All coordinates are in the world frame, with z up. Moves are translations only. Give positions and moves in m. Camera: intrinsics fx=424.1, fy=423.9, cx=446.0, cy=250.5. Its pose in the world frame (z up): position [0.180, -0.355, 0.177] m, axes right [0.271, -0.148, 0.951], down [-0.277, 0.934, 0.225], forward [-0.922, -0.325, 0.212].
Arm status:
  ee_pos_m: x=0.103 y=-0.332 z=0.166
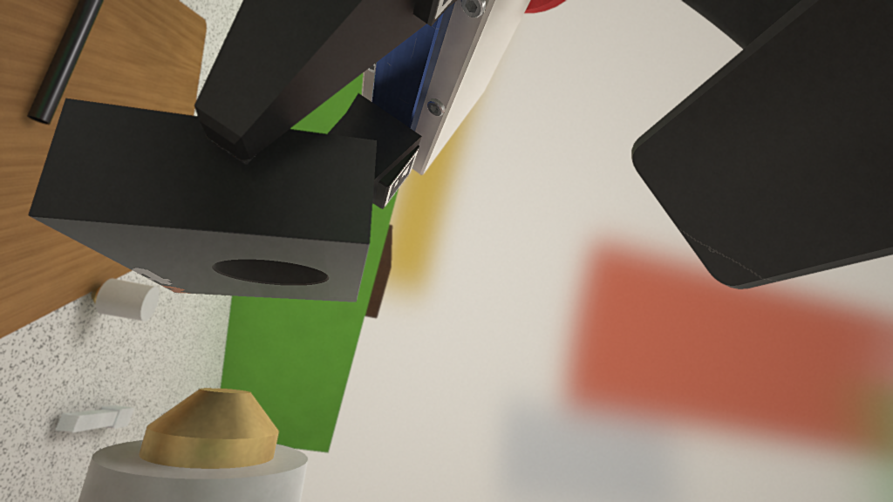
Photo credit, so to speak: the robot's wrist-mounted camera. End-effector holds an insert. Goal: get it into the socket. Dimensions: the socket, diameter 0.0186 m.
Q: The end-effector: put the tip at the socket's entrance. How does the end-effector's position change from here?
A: x=-0.005 y=-0.020 z=0.001
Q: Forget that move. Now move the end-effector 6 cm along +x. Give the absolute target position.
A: x=0.163 y=-0.332 z=0.166
